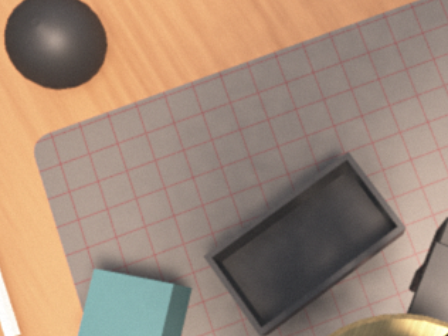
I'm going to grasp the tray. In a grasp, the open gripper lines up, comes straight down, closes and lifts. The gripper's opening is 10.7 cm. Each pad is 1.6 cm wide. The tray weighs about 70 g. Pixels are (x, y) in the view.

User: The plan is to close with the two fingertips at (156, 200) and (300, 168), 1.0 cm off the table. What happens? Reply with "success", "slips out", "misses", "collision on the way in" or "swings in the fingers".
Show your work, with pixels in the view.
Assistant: Way in: clear.
Between the pads: nothing. They close 1.0 cm to the side of it.
Answer: misses
